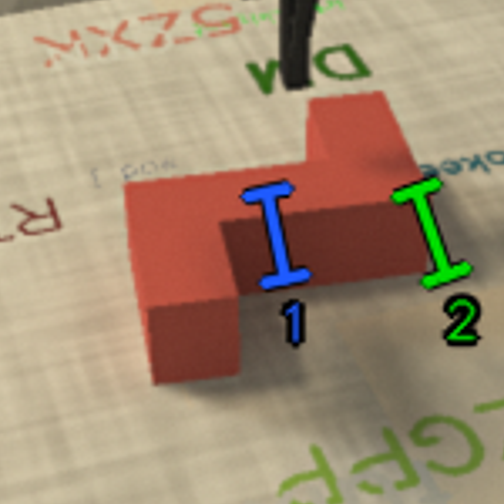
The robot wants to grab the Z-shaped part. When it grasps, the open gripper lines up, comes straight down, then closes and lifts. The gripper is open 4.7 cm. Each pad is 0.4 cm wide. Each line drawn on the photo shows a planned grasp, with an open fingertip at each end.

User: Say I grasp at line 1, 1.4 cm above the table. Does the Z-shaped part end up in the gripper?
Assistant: Yes.
